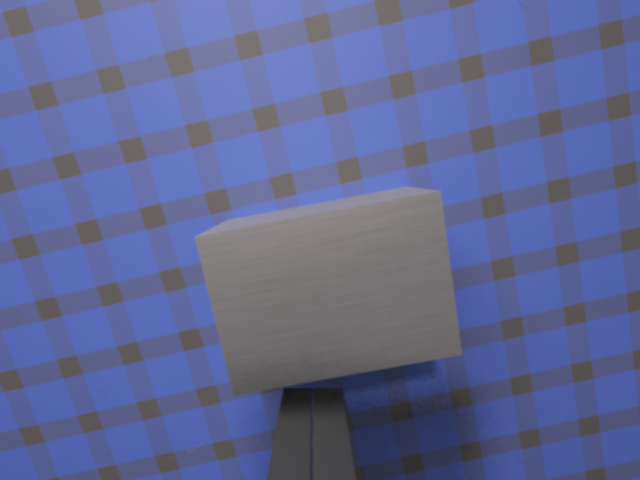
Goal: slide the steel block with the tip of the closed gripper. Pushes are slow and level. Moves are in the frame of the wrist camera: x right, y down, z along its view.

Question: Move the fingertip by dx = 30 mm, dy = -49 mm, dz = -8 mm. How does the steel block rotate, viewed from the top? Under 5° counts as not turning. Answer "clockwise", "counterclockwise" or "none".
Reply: counterclockwise

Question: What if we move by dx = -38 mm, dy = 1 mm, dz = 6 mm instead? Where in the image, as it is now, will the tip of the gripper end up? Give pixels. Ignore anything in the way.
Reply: (197, 408)

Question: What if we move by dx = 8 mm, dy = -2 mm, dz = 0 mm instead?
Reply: (336, 405)
